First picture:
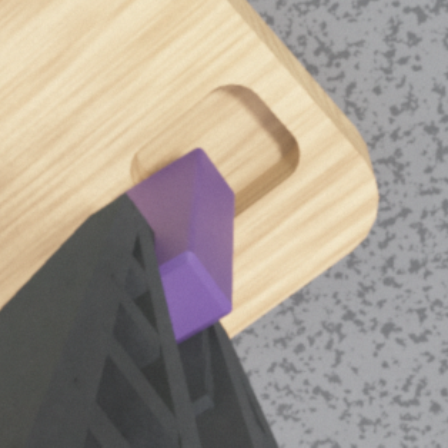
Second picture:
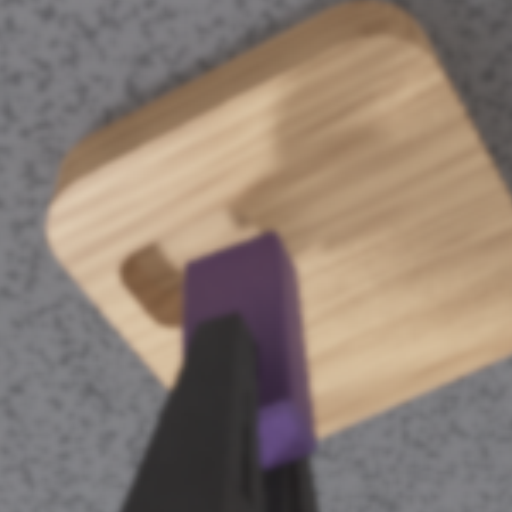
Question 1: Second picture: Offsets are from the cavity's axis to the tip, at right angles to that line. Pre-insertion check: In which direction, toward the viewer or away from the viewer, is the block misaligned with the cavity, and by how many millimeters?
Toward the viewer, 2.9 mm
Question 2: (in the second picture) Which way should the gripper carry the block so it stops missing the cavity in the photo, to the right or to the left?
It should carry it to the left.
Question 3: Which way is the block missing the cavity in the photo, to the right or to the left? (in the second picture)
It's missing it to the right.
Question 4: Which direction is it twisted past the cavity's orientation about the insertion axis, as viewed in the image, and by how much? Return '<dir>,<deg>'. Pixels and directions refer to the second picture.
clockwise,7
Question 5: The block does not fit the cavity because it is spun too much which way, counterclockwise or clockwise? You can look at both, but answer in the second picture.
clockwise
